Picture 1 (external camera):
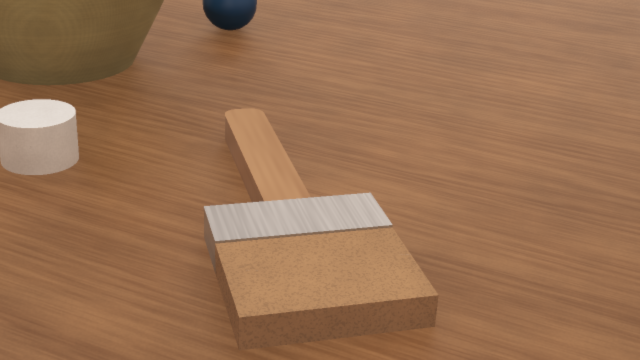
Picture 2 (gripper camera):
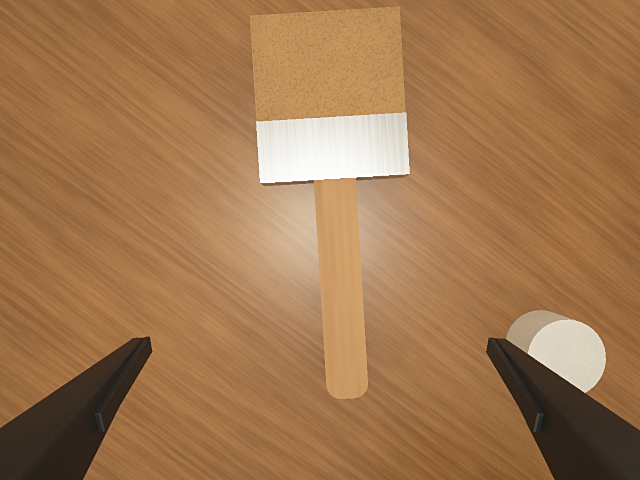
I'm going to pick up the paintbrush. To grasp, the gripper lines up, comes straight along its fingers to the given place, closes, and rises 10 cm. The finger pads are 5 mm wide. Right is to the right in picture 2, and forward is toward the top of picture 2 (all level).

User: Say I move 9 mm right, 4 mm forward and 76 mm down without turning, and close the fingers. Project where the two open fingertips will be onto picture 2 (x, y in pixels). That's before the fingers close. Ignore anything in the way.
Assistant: (240, 290) and (441, 290)

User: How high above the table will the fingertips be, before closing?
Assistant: 8 mm

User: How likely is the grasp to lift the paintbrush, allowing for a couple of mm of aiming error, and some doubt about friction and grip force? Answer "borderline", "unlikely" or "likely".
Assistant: likely

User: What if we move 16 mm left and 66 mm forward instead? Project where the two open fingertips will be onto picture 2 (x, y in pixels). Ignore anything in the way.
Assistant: (86, 91) and (426, 92)

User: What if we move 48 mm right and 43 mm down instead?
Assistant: (330, 312) and (572, 313)

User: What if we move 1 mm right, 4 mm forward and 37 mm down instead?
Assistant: (196, 304) and (448, 305)

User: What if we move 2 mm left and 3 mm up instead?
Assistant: (139, 347) and (484, 347)

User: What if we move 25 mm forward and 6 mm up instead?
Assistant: (141, 248) and (496, 249)

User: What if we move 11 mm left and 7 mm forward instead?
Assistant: (108, 317) and (444, 317)
